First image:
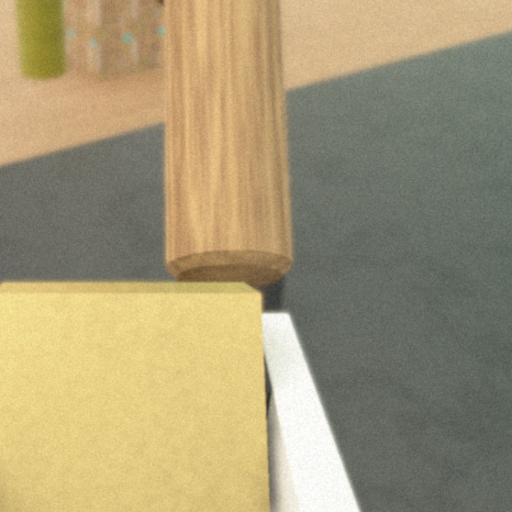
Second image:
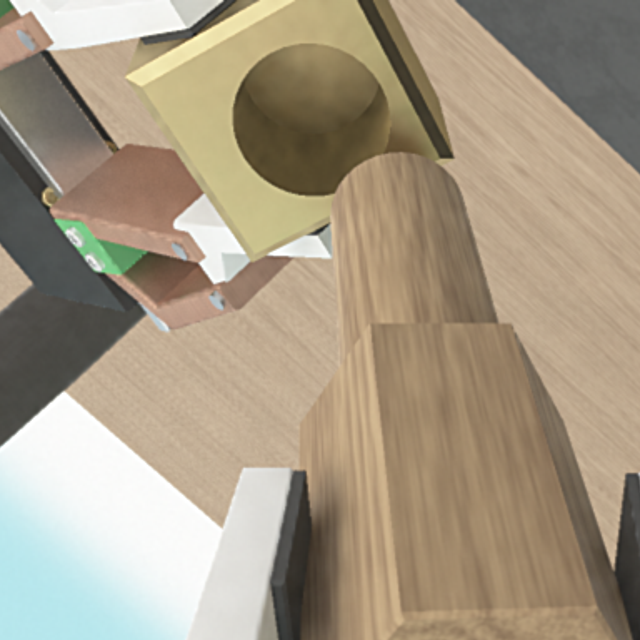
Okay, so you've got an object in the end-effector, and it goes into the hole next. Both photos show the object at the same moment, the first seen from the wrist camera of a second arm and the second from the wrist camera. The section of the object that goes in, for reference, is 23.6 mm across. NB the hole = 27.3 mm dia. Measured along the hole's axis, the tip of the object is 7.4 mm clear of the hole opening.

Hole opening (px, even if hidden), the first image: [130, 309]
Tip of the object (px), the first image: [229, 277]
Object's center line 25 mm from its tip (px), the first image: [225, 152]
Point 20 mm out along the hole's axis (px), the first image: [130, 201]
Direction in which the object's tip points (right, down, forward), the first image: [-0.01, 0.98, -0.22]
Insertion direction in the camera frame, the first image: [0.00, 0.98, -0.21]
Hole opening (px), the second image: [312, 123]
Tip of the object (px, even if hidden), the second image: [397, 212]
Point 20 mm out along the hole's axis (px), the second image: [312, 169]
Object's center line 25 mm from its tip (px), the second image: [409, 280]
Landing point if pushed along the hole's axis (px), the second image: [394, 194]
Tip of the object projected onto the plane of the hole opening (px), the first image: [230, 315]

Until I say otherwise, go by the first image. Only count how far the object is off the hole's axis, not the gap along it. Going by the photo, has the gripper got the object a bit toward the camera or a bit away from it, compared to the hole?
A bit away from the camera, 8 mm.

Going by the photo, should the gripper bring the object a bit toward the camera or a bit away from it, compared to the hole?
A bit toward the camera, 8 mm.

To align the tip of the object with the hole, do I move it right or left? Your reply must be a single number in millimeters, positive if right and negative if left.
-18

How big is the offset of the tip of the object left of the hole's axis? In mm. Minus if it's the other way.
-18

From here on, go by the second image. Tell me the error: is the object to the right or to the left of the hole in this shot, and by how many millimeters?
To the right, 14 millimeters
